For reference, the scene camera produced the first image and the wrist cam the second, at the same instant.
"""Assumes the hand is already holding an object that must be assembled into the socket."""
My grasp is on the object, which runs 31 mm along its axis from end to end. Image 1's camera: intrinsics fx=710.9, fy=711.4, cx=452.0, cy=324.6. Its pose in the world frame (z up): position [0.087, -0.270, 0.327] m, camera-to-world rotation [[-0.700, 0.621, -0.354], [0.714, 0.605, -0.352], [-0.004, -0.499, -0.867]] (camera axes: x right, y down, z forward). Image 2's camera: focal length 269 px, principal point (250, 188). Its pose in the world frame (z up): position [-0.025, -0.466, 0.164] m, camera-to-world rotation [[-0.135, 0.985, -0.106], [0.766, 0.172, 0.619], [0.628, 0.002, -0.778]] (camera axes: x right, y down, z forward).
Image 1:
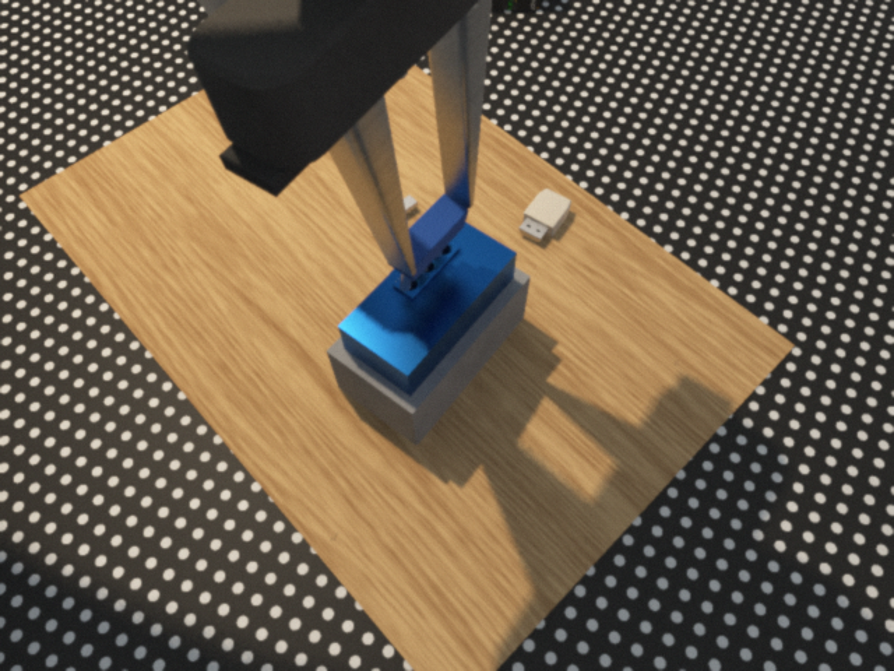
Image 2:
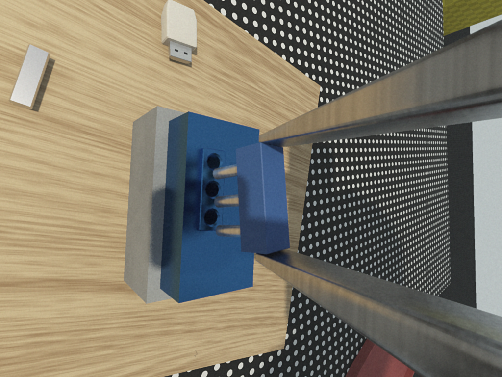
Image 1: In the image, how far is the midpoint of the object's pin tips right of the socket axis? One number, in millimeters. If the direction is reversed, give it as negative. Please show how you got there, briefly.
Leading end at (421, 269), socket at (427, 265)
Gap along the axis ≈ 3.4 mm
Pushed straight in, it lands at (421, 273)
Its miss has a component of 6.3 px left
Scale that way ≈ 2.23 px/mm
Offset = 6.3 / 2.23 = 2.8 mm
Answer: -2.8

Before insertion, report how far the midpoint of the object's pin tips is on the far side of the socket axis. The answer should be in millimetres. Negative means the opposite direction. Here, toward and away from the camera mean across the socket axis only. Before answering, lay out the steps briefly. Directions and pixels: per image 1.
Image 1: leading end at (421, 269), socket at (427, 265)
Image 2: leading end at (218, 202), socket at (213, 189)
Let g be the gap along the axis, d the offset away from image 1's camera, and s the offset to the right in image 1
s ≈ -2.8 mm
In image 1 it looks -1.8 mm out along the axis: 0.57 g + 0.82 d + 0.01 s = -1.8
In image 2 it looks 2.3 mm out along the axis: 0.51 g - 0.55 d + 0.66 s = 2.3
Solving: g = 3.3 mm, d = -4.5 mm
Answer: -4.5

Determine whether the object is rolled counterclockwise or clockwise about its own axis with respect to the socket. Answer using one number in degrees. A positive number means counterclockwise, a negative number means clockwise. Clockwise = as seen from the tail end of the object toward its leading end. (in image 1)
3

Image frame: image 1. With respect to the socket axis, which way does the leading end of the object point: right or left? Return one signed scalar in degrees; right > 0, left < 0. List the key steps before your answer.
Leading end at (421, 269)
30 mm back along its center line: (430, 228)
If it were straight, that would be at (417, 227)
The difference has a component of 12.7 px right
At about 2.46 px/mm, that's 12.7 / 2.46 = 5.2 mm
Its tail end leans asin(5.2 / 30) = 10° that way, so its leading end points left
Answer: -10

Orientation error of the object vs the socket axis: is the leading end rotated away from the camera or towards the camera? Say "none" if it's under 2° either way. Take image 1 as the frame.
none
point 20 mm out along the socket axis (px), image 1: (425, 238)
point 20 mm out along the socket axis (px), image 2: (240, 190)
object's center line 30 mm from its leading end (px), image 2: (274, 197)
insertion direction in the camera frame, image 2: [-0.63, 0.00, 0.78]
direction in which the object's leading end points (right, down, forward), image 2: [-0.73, 0.09, 0.67]
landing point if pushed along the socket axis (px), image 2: (214, 201)
